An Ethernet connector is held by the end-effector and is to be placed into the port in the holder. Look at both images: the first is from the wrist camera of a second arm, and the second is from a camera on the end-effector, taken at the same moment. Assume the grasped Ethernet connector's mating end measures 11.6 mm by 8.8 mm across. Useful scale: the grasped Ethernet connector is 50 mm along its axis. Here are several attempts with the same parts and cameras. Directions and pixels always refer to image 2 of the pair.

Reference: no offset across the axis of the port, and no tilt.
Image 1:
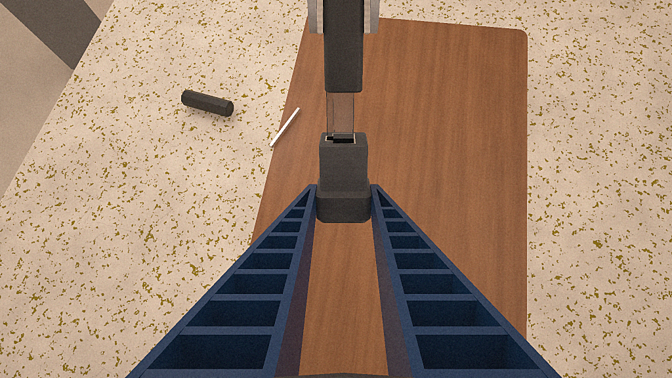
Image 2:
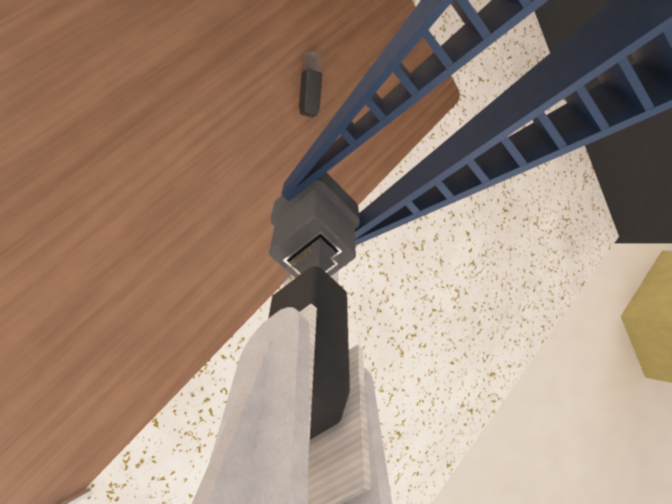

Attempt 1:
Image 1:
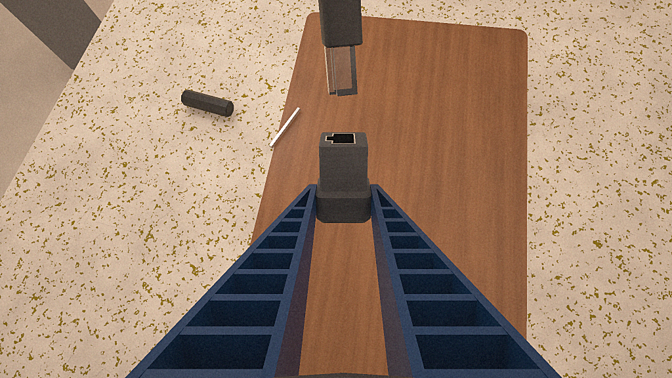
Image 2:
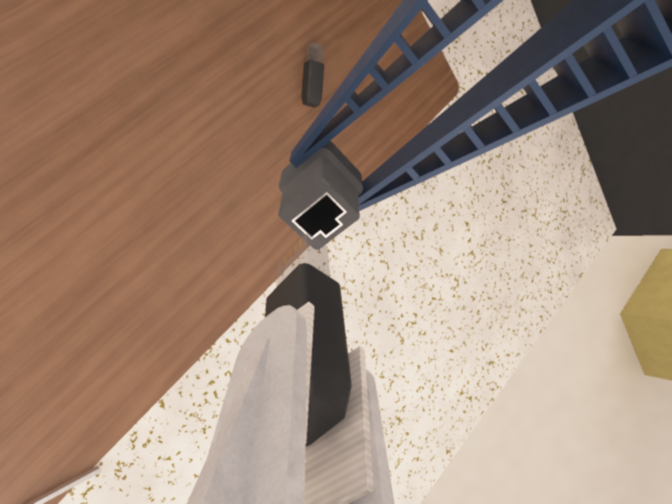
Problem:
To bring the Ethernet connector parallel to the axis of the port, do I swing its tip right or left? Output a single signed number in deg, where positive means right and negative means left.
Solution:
4
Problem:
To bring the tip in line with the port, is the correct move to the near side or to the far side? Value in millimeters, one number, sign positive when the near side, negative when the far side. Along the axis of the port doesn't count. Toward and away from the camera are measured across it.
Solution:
3.0
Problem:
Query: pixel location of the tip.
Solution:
[302, 254]

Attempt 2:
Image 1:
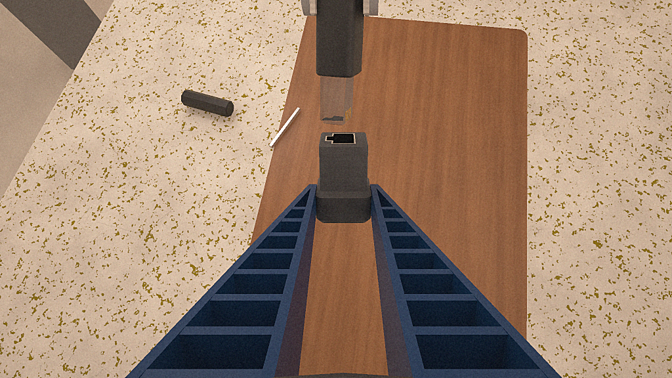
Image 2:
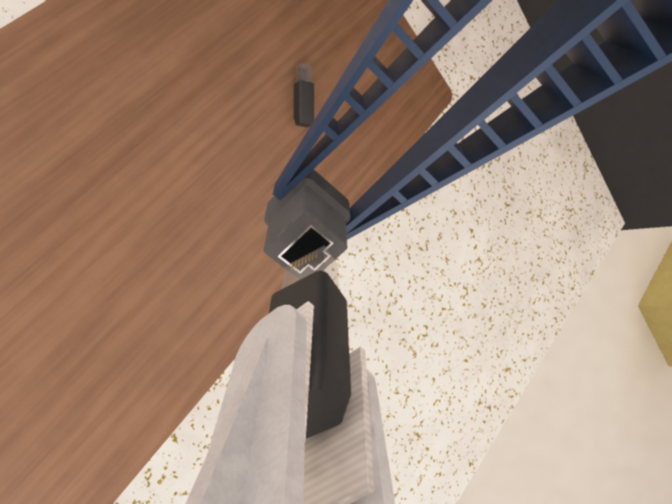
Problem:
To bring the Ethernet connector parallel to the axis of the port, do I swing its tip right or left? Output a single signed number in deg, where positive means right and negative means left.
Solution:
-1
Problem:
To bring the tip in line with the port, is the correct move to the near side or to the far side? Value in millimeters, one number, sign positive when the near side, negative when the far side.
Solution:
0.7
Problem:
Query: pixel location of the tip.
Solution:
[311, 265]

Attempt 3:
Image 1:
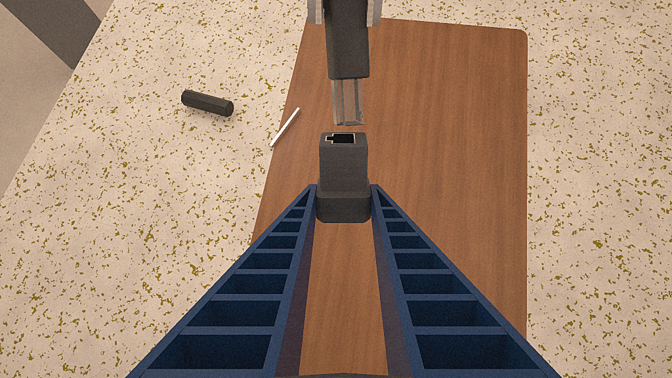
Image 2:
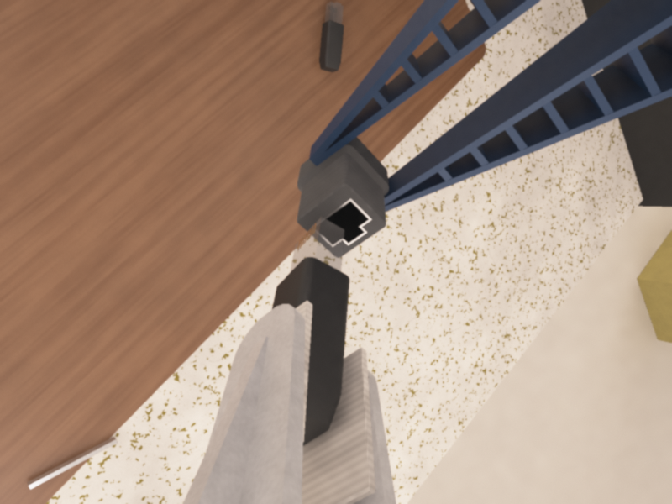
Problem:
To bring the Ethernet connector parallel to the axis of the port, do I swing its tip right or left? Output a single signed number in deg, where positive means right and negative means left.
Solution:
-2
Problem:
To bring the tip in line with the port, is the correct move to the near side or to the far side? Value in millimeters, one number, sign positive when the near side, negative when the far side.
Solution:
1.6
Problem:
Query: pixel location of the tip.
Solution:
[319, 236]

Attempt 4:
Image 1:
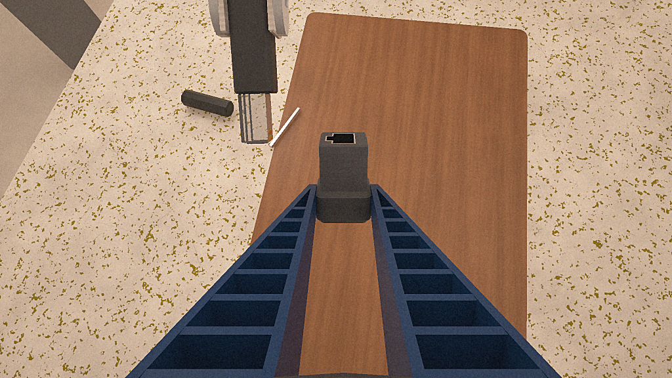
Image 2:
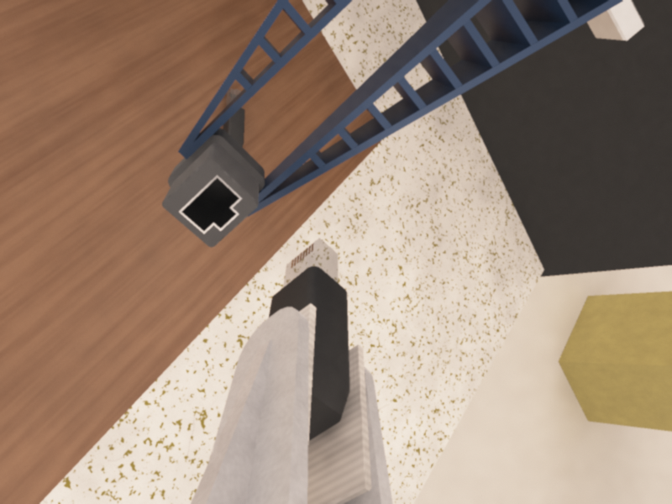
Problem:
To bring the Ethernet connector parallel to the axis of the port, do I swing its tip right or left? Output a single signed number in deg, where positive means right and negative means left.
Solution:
-7
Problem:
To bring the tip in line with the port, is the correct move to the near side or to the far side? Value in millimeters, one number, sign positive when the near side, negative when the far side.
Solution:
13.1
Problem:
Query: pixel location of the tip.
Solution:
[312, 258]

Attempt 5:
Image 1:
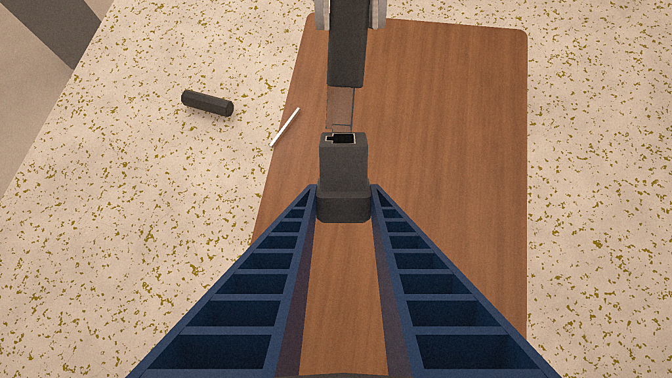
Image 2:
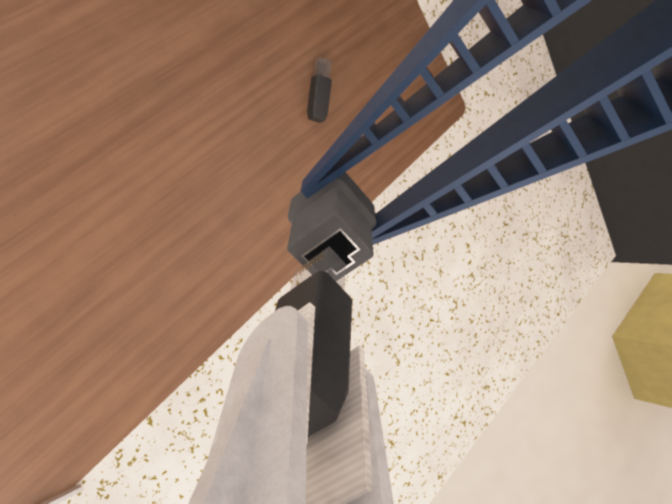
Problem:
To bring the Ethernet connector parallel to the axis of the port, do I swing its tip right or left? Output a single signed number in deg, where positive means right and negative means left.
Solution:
-2
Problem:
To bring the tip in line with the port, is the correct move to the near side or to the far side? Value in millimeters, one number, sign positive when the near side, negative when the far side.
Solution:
3.0
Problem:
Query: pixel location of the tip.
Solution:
[320, 267]
